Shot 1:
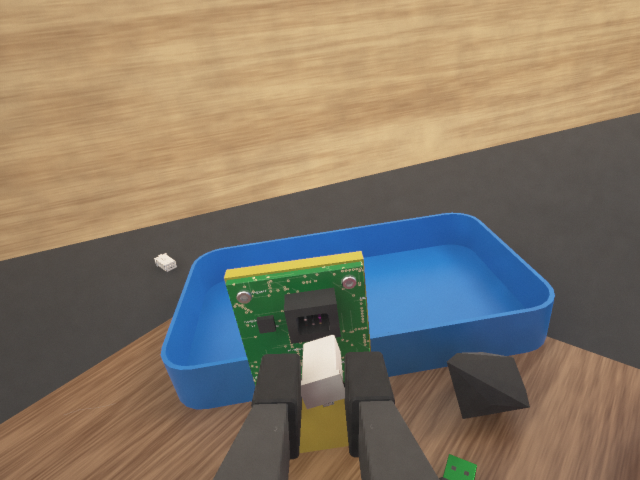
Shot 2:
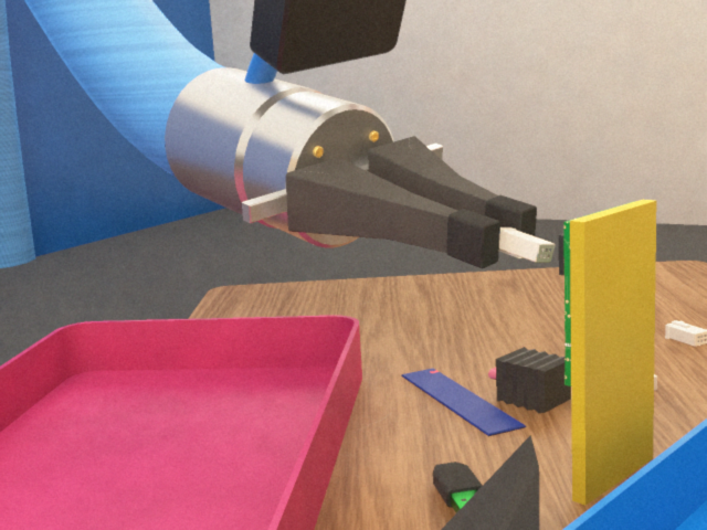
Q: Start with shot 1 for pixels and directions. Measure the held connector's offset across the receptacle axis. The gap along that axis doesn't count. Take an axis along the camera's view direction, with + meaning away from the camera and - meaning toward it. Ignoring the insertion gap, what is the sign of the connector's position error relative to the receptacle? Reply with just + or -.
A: +
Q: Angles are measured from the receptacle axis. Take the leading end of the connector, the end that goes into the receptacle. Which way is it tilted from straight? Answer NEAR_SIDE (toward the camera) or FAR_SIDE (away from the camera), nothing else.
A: FAR_SIDE
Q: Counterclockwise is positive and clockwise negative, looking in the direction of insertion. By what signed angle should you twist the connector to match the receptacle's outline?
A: -11°
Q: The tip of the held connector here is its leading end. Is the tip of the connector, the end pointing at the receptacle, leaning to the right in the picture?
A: Yes
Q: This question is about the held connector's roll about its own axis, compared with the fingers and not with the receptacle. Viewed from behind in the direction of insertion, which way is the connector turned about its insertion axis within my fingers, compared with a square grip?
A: Anticlockwise
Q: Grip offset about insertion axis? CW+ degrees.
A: -18°
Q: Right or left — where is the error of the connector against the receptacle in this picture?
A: Right
